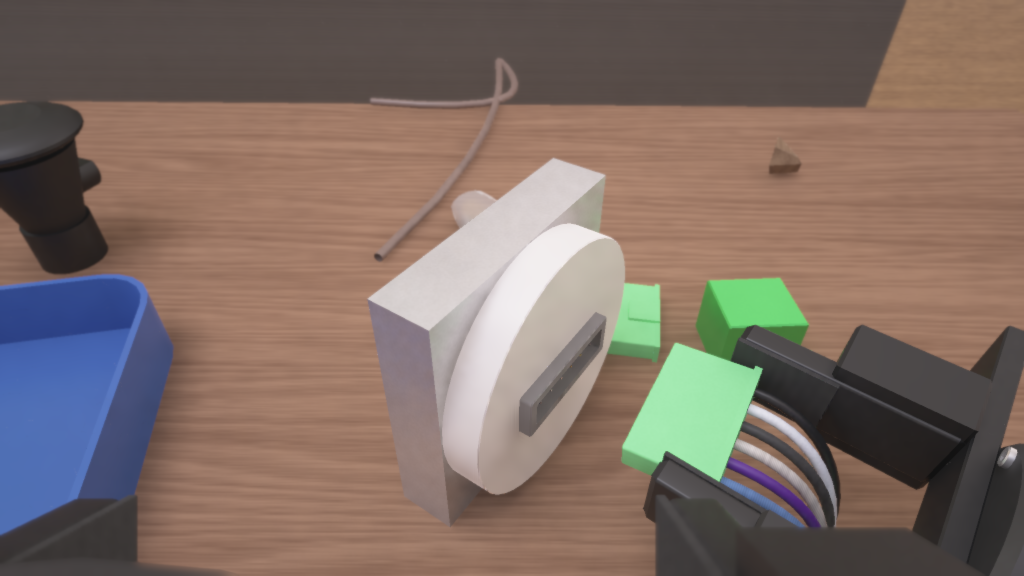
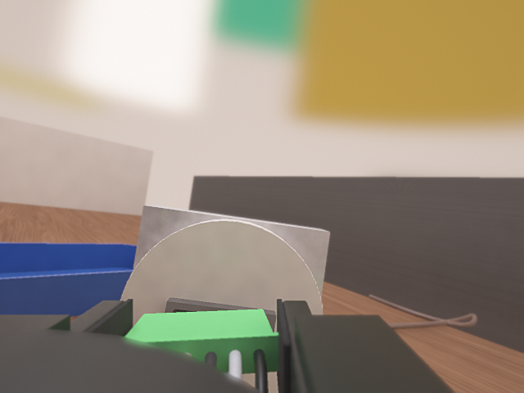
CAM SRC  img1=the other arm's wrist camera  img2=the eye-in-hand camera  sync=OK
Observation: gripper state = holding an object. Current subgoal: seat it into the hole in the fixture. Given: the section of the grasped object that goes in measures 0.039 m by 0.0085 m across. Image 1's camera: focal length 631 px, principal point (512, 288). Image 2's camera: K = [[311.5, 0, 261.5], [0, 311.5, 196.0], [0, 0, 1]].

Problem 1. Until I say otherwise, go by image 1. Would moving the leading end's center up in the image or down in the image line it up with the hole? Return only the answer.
down
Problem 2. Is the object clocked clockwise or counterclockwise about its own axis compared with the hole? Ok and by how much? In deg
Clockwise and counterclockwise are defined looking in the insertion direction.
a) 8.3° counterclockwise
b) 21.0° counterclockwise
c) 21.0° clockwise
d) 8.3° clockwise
a
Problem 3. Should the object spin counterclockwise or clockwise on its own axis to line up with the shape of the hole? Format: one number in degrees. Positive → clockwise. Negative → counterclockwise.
+8.3
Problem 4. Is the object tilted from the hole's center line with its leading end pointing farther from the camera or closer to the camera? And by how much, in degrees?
closer, 0.2°
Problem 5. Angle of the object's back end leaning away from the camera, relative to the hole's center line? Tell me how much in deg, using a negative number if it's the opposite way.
+0.2
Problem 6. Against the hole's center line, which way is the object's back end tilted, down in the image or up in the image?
up
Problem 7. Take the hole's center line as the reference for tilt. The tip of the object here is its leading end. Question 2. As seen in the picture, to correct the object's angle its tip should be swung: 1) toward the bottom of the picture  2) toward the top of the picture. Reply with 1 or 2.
2
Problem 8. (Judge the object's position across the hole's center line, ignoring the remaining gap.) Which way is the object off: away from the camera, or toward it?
toward
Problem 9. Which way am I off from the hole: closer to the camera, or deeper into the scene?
Closer to the camera.
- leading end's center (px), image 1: (649, 399)
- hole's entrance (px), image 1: (570, 374)
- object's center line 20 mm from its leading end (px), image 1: (720, 427)
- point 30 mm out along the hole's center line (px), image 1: (659, 417)
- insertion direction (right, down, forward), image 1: [-0.82, -0.37, 0.43]
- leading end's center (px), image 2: (204, 324)
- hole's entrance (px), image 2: (219, 325)
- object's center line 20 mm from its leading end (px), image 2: (200, 350)
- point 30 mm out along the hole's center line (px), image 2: (211, 362)
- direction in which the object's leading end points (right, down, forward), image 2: [-0.12, 0.07, 0.99]
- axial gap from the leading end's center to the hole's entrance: 27.2 mm
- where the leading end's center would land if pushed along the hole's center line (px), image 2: (213, 299)
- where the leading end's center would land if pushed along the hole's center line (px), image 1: (565, 359)
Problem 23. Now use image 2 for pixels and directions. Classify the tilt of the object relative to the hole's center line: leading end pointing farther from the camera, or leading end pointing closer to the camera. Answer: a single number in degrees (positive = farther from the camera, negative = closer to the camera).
+3.1
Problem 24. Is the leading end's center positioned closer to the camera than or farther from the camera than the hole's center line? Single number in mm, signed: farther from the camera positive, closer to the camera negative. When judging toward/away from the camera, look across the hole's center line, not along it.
-9.8
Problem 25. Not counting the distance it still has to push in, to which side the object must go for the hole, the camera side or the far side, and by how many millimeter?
To the far side, 9.8 mm.
